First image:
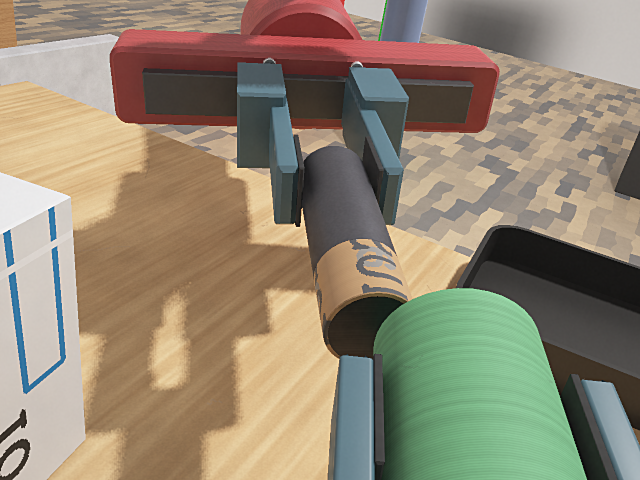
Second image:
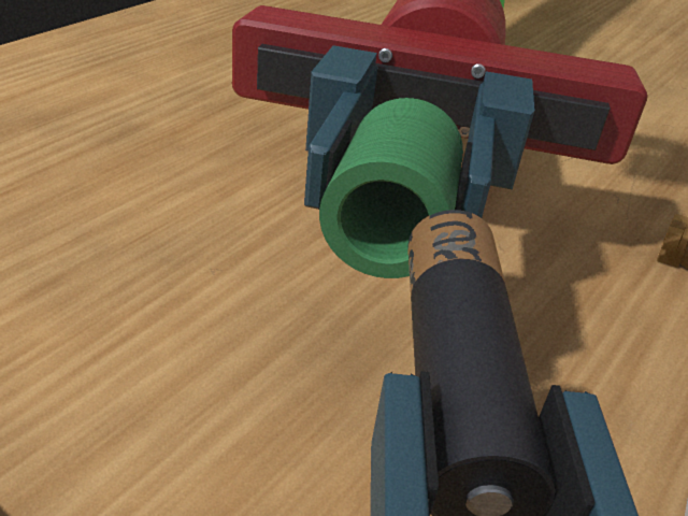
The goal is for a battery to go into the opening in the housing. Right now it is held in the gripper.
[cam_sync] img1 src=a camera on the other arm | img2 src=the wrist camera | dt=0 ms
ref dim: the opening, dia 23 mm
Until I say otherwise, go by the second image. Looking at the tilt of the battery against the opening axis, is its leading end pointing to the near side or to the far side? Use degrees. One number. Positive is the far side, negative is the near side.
-1

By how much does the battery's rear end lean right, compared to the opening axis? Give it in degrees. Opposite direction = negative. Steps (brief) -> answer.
Leading end at (450, 245)
50 mm back along its center line: (474, 401)
If it were straight, that would be at (429, 388)
The difference has a component of 47.4 px right
At about 5.55 px/mm, that's 47.4 / 5.55 = 8.5 mm
Its rear end leans asin(8.5 / 50) = 10° that way, so its leading end points left
So: 10

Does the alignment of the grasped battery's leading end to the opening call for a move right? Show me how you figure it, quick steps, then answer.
Leading end at (450, 245), opening at (384, 223)
Gap along the axis ≈ 3.7 mm
Pushed straight in, it lands at (451, 237)
Its miss has a component of 69.1 px right
Scale that way ≈ 3.99 px/mm
Offset = 69.1 / 3.99 = 17.3 mm
So: no

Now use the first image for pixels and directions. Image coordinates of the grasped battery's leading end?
(372, 331)

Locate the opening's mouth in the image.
(455, 351)

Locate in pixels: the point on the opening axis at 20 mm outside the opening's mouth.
(445, 289)

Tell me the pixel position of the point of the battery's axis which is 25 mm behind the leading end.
(354, 262)

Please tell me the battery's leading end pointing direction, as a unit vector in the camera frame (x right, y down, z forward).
[0.11, 0.55, -0.83]

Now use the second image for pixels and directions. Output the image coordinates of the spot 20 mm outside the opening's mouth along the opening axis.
(370, 266)

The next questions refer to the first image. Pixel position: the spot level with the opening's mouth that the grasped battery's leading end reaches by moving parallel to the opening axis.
(372, 343)

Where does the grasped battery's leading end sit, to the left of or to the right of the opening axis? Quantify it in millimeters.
left, 16.9 mm

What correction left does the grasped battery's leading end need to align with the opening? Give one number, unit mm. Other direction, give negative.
-16.9

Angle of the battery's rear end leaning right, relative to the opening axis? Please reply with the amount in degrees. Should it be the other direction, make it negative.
-10

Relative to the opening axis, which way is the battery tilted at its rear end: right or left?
left
